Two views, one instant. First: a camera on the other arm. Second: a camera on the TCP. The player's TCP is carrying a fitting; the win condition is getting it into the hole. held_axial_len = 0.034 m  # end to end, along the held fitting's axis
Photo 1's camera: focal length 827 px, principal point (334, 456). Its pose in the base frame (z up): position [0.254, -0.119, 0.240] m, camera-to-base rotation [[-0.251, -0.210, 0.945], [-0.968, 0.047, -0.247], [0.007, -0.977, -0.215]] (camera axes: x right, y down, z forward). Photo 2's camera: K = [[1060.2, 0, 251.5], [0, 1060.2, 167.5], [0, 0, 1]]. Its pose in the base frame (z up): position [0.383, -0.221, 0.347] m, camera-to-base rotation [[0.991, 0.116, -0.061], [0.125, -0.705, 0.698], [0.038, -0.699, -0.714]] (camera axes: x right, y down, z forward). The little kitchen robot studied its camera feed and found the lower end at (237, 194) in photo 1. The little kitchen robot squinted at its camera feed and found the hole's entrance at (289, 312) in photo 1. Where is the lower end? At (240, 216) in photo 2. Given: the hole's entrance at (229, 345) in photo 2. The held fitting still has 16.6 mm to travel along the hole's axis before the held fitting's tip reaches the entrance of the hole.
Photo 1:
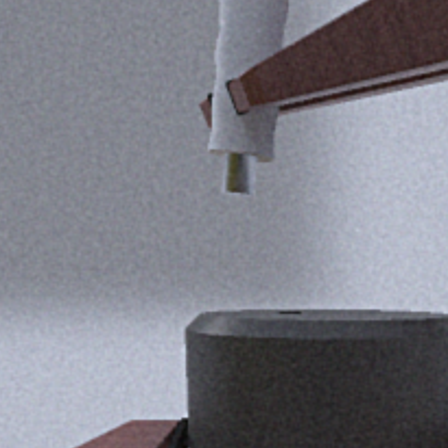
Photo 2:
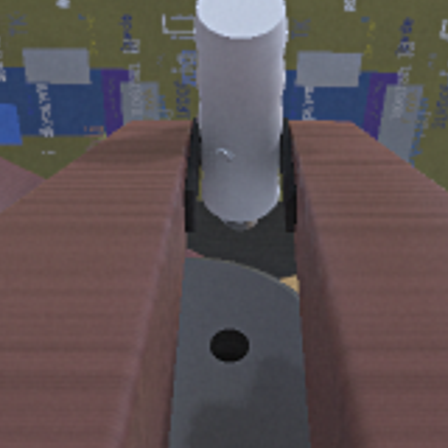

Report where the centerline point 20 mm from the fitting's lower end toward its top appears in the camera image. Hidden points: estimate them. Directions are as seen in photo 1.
(250, 42)

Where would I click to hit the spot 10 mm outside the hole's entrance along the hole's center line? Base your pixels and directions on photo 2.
(231, 297)

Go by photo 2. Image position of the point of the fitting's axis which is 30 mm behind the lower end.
(240, 37)

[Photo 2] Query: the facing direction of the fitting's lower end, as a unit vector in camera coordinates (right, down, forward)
[-0.01, 0.62, 0.78]

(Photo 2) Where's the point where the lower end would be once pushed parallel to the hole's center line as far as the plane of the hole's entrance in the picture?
(236, 299)

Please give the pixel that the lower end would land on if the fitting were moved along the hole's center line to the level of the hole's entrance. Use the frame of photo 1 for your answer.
(239, 312)

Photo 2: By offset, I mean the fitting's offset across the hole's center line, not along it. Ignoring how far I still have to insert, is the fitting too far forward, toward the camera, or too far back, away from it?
It's too far back.

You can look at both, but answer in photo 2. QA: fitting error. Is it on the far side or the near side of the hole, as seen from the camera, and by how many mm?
Far side, 7.3 mm

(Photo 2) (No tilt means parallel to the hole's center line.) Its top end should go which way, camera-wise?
Away from the camera.

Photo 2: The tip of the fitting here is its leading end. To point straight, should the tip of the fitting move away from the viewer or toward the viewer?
toward

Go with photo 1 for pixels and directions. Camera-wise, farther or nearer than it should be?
Nearer

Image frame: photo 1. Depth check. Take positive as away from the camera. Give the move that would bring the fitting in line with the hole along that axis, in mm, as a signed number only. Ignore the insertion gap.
+1.4
